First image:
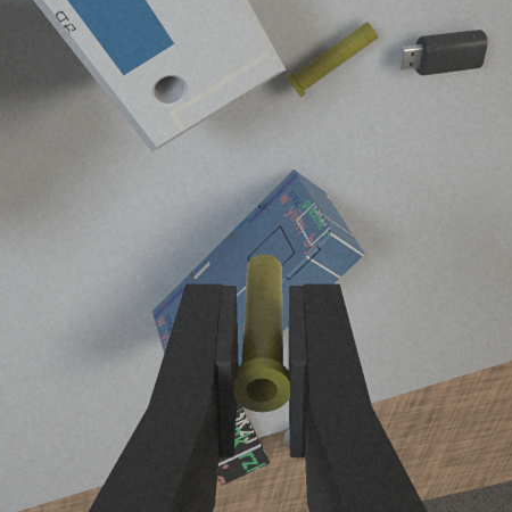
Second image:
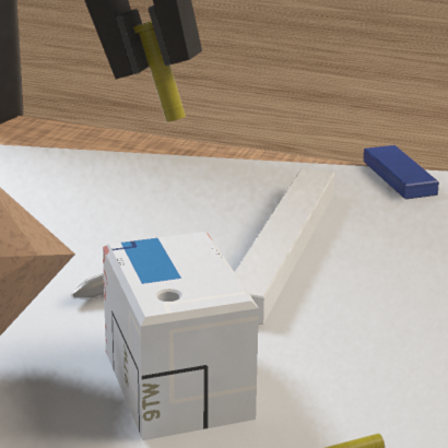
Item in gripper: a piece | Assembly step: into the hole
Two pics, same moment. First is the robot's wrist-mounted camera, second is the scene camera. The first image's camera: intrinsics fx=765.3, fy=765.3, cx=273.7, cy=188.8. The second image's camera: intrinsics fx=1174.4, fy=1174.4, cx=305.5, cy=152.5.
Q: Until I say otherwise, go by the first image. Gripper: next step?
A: Swing the piece's rear end 15° right and 14° away from the camera, pivoting on its tip. Move the piece 2.1 mm left and 3.2 mm toward the camera. Then push it straight in.
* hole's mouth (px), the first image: (169, 91)
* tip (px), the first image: (264, 269)
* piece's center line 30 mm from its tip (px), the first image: (262, 390)
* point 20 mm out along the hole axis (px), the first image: (190, 136)
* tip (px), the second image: (175, 118)
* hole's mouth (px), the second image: (168, 295)
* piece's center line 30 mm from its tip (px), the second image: (146, 23)
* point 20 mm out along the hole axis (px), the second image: (168, 239)
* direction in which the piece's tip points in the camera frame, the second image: [0.27, 0.95, 0.19]
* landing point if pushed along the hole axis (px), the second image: (176, 299)
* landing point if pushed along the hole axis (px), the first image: (183, 98)
